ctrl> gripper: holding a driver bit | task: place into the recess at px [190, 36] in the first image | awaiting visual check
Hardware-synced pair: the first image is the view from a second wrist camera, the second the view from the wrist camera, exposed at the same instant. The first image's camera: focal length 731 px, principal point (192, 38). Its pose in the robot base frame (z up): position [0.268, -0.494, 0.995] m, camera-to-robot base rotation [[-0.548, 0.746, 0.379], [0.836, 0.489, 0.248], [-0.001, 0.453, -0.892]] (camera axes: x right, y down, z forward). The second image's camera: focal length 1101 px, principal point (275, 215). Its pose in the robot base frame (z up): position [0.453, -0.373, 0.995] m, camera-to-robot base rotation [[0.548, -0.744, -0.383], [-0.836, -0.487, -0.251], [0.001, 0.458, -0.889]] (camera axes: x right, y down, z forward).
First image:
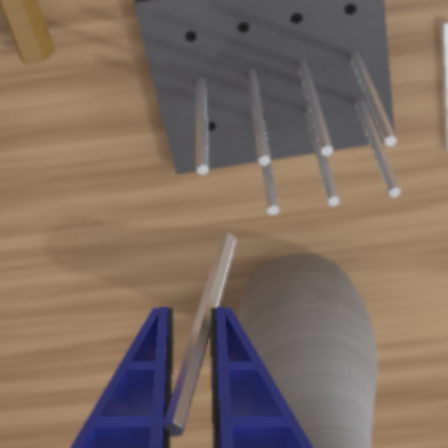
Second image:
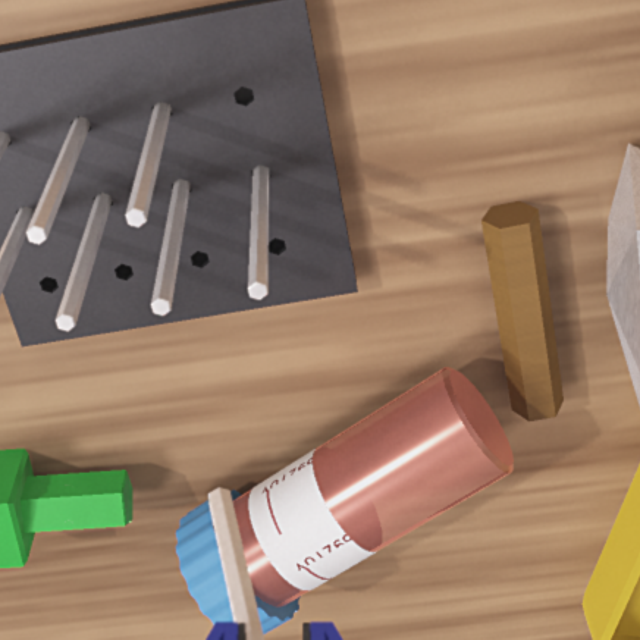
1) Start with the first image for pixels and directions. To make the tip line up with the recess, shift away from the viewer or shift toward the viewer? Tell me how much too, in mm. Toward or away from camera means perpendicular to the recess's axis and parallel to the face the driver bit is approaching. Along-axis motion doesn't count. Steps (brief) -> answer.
The first image: tip at (228, 238), recess at (190, 36)
The second image: tip at (219, 494), recess at (276, 246)
Let g be the gap along the axis, d the offset away from the first image's camera, and s the offset to the right in the first image
s ≈ 8.3 mm
In the first image it looks 44.6 mm out along the axis: 0.45 g + 0.89 d - 0.03 s = 44.6
In the second image it looks 35.7 mm out along the axis: 0.48 g - 0.88 d + 0.03 s = 35.7
Solving: g = 86.3 mm, d = 6.8 mm
Answer: toward, 6.8 mm

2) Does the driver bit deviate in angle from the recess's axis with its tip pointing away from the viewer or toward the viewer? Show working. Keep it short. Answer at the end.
If it were straight, the driver bit would be seen about 42° from end-on
It's seen about 35° from end-on
Its tail end leans 42 - 35 = 7° toward the viewer, so its tip points away from the viewer
Answer: away

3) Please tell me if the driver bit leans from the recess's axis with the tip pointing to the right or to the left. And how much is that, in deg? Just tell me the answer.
right, 12°
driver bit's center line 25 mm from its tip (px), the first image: (206, 314)
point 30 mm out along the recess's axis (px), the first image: (190, 83)
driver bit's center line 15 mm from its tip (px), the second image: (238, 580)
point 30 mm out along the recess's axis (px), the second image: (277, 322)
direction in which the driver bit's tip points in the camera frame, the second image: [-0.21, -0.56, 0.80]
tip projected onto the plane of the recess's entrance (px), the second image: (237, 219)
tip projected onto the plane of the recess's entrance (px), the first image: (216, 54)
